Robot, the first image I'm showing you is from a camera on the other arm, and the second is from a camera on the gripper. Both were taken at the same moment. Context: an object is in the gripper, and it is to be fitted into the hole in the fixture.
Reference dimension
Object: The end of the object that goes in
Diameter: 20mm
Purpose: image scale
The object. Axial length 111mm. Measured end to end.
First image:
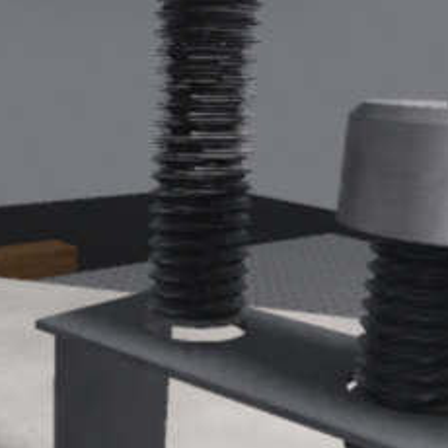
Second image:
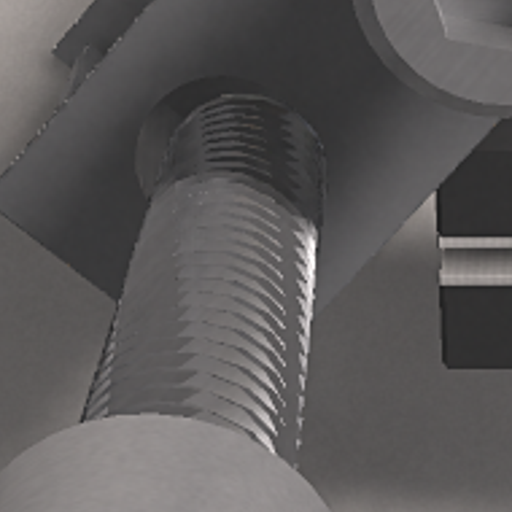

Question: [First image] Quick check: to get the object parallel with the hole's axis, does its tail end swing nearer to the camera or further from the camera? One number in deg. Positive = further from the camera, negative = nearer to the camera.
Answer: -2
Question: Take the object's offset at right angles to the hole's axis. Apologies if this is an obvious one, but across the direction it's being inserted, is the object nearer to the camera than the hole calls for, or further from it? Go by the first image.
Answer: nearer
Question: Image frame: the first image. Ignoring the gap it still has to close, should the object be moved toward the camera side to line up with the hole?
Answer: No
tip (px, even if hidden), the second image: [247, 166]
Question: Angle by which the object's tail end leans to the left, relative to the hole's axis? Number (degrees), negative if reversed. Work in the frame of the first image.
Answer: 1
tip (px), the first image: [195, 316]
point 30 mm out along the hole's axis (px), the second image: [209, 252]
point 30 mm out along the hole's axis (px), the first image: [204, 175]
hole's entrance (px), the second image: [223, 159]
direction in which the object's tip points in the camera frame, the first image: [-0.01, 0.96, 0.28]
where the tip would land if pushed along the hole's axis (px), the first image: [195, 328]
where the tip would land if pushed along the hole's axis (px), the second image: [248, 159]
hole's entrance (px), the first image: [194, 323]
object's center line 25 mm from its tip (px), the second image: [229, 247]
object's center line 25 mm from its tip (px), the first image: [201, 190]
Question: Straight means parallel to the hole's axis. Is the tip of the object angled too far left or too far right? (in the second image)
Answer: Too far right
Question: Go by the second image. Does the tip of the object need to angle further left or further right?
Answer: Further left
